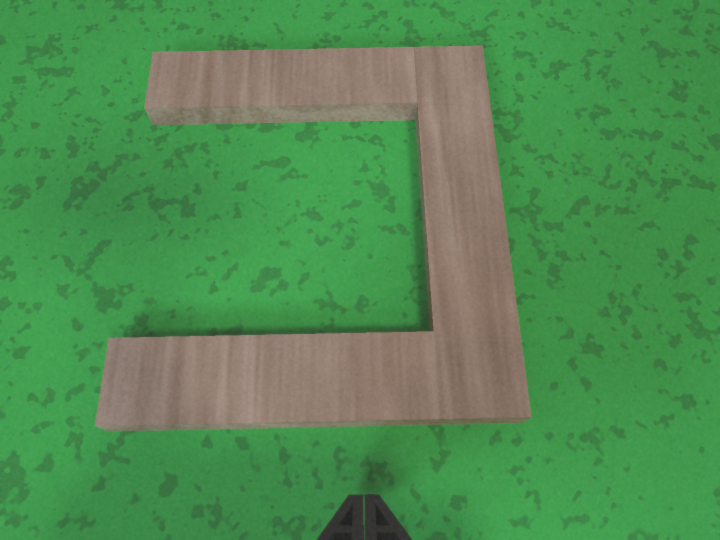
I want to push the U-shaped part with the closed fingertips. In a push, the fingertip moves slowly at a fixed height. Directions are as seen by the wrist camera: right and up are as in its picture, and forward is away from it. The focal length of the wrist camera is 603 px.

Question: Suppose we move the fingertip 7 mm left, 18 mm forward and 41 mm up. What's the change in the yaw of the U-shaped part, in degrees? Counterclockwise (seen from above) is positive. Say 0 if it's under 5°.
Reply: 0
